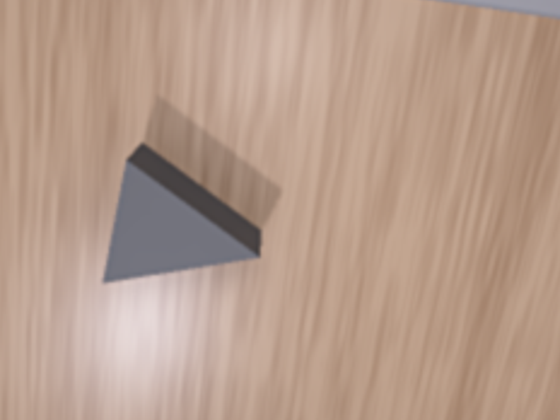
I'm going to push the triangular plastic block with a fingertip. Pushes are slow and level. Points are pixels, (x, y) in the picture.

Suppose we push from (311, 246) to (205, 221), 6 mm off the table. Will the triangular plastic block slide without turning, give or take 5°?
Yes.
